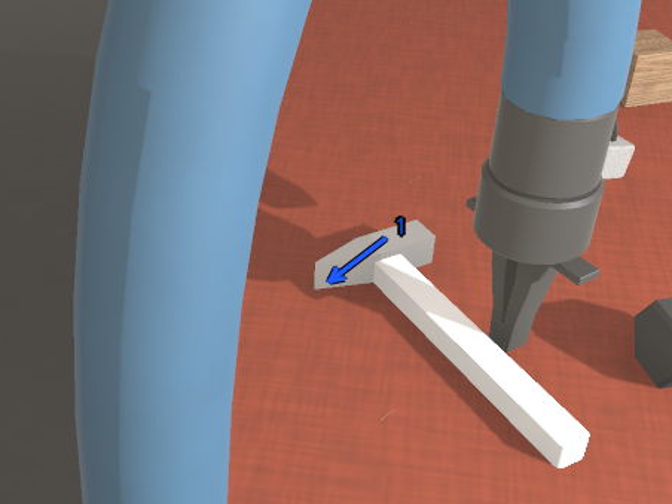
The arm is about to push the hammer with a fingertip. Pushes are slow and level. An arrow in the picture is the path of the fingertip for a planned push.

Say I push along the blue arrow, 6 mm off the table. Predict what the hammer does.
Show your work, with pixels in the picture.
The push goes from (384, 239) to (330, 280).
In the picture, it goes mostly left.
The center of mass is at (391, 265). Projected to the push's height, it's at (390, 271).
The push's line passes above the center of mass.
Pushing left, above the center of mass, turns it counterclockwise.
Answer: It slides, and turns counterclockwise by about 10° (seen from above).
